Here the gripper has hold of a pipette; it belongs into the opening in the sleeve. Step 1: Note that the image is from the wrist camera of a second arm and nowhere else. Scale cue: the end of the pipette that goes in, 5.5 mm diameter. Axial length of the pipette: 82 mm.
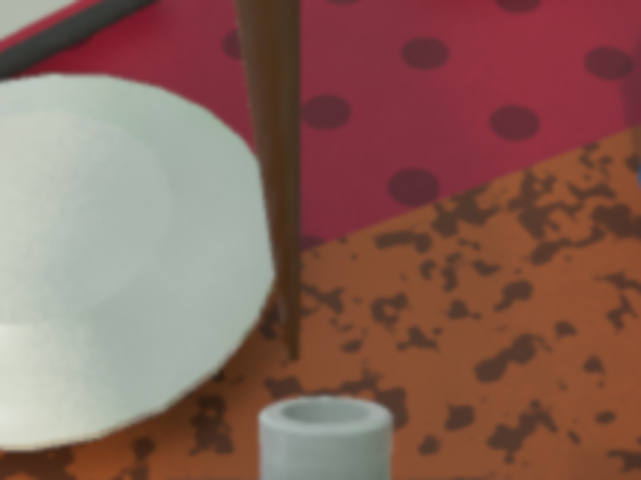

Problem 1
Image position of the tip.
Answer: (293, 360)

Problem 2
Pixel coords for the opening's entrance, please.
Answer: (325, 411)

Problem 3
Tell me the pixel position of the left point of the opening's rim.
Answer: (280, 411)

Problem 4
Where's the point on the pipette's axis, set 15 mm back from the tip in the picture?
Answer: (279, 164)

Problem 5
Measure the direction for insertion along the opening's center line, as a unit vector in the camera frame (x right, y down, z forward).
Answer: [0.00, 0.94, 0.34]

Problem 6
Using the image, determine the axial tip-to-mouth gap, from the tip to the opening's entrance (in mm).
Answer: 4.9

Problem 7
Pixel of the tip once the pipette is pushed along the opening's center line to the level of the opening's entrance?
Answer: (293, 419)

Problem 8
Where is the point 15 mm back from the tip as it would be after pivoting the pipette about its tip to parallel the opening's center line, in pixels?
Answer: (292, 164)

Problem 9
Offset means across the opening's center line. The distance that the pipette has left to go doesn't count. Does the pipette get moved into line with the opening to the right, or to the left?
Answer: right

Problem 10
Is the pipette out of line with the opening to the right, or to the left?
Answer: left

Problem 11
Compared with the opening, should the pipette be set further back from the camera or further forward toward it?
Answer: Further back

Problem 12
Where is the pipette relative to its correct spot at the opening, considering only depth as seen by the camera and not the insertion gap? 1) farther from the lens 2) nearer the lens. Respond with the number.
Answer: 2
